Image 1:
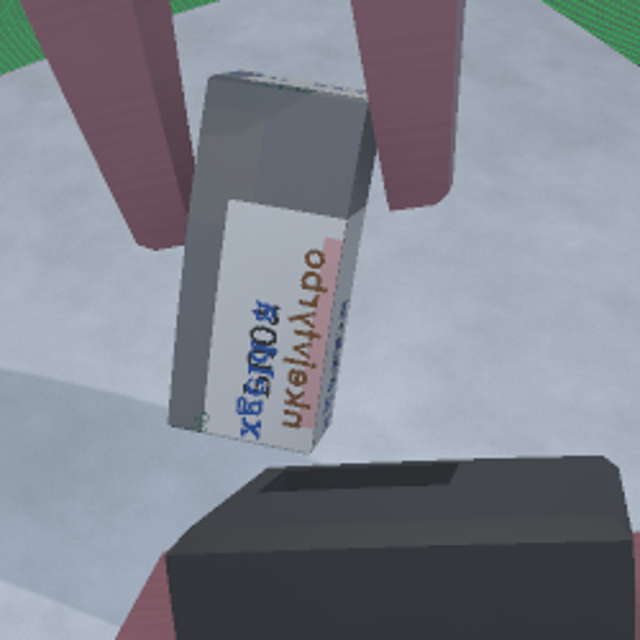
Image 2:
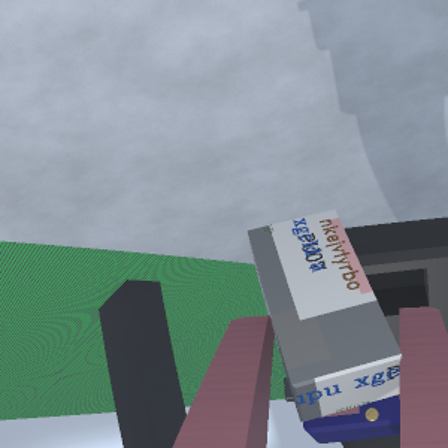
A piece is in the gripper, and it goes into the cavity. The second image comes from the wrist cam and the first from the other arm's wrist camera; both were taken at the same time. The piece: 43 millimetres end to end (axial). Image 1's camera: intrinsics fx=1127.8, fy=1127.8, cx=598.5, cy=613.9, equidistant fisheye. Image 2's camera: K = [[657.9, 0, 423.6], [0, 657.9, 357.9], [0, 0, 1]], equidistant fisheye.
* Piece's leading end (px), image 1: (250, 427)
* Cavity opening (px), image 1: (361, 476)
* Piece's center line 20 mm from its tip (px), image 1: (269, 272)
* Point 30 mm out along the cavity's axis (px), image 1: (346, 193)
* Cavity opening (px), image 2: (384, 295)
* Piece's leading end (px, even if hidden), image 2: (293, 237)
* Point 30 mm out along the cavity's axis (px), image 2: (393, 380)
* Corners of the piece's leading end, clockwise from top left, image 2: (249, 230), (332, 210), (335, 244), (256, 264)
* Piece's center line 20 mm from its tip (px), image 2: (316, 300)
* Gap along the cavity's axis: 3.2 mm
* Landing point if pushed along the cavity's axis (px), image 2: (294, 230)
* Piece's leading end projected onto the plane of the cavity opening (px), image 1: (252, 452)
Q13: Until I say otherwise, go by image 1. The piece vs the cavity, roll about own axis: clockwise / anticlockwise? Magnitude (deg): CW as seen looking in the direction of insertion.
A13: 1° clockwise
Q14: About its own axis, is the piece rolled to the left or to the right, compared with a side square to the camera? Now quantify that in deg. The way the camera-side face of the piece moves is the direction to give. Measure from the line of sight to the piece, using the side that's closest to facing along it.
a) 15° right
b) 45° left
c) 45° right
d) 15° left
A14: d
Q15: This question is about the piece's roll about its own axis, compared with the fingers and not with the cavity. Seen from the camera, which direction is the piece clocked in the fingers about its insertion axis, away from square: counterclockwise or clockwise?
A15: clockwise
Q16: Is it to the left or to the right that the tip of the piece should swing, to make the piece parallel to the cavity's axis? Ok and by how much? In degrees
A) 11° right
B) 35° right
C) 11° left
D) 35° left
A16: A
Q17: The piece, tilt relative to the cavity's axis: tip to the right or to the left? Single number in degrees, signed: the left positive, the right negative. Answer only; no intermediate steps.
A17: 11
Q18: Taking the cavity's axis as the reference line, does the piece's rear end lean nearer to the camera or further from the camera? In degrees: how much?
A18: 15° nearer
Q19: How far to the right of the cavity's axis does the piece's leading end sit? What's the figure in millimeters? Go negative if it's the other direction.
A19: -12.4
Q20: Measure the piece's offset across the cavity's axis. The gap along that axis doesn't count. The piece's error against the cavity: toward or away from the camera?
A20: Away
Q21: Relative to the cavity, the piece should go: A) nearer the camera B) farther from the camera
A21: A
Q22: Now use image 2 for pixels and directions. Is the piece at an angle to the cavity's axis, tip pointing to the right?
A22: No
